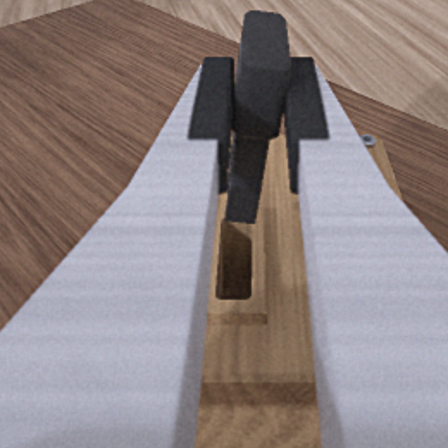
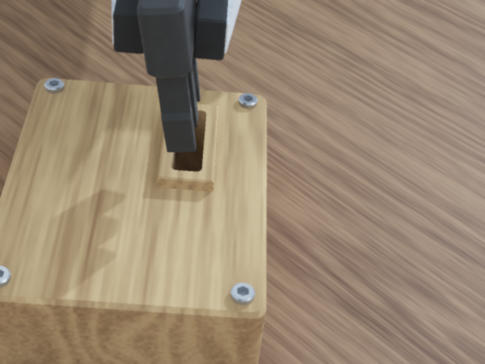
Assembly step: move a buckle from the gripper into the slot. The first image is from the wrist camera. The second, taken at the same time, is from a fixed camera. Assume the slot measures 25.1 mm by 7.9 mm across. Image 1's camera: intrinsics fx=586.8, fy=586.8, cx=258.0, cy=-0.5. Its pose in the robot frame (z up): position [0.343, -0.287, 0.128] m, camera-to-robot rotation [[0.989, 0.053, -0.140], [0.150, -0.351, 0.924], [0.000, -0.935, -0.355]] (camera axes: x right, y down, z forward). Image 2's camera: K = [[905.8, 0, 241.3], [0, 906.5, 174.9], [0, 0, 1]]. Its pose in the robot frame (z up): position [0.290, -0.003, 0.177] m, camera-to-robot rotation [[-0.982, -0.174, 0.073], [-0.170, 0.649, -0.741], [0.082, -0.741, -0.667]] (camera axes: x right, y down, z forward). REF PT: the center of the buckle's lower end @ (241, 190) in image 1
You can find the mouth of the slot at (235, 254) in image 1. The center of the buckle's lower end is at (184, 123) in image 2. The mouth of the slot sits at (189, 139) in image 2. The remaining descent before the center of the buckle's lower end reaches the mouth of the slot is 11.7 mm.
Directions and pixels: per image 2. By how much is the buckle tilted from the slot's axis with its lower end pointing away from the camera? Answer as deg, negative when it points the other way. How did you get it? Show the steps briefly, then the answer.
Lower end at (184, 123)
30 mm back along its center line: (170, 19)
If it were straight, that would be at (189, 19)
The difference has a component of 0.2 px away from the camera
At about 2.42 px/mm, that's 0.2 / 2.42 = 0.1 mm
Its upper end leans asin(0.1 / 30) = 0° that way
Answer: 0

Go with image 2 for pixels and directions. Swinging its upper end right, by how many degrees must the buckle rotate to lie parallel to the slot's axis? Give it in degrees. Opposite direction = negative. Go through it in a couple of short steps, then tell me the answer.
Lower end at (184, 123)
30 mm back along its center line: (170, 19)
If it were straight, that would be at (189, 19)
The difference has a component of 19.0 px left
At about 4.47 px/mm, that's 19.0 / 4.47 = 4.3 mm
Its upper end leans asin(4.3 / 30) = 8° that way, so its lower end points right
Answer: 8

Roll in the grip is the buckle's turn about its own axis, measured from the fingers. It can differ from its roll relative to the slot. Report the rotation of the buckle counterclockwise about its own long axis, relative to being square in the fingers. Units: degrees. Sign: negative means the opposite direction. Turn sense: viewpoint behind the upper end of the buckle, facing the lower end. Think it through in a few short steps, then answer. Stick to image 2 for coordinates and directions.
Across its lower end, its midline runs from (170, 123) to (198, 122)
Square in the fingers, that would run from (170, 123) to (198, 122)
So it's rolled about 0°
Answer: 0

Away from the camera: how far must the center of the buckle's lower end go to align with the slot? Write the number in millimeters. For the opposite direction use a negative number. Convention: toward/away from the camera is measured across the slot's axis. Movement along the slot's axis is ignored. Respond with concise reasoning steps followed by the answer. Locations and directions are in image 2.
Image 2: lower end at (184, 123), slot at (189, 139)
Image 1: lower end at (241, 190), slot at (235, 254)
Let g be the gap along the axis, d the offset away from image 2's camera, and s the offset to the right in image 2
s ≈ -1.5 mm
In image 2 it looks 3.8 mm out along the axis: 0.77 g + 0.64 d = 3.8
In image 1 it looks 14.0 mm out along the axis: 0.72 g - 0.7 d + 0.01 s = 14.0
Solving: g = 11.6 mm, d = -8.1 mm
Answer: 8.1
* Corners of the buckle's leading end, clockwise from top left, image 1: (228, 160), (255, 163), (255, 224), (224, 221)
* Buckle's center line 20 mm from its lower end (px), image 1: (252, 118)
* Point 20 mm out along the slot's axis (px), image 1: (234, 183)
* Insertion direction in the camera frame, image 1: [0.00, 0.93, 0.35]
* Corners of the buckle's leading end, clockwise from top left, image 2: (173, 97), (200, 96), (195, 151), (166, 152)
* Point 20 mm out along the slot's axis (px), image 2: (192, 77)
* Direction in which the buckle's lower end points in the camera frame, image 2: [0.06, 0.74, 0.67]
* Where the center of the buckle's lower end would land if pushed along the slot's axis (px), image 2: (182, 159)
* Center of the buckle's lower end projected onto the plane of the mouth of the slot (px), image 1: (241, 229)
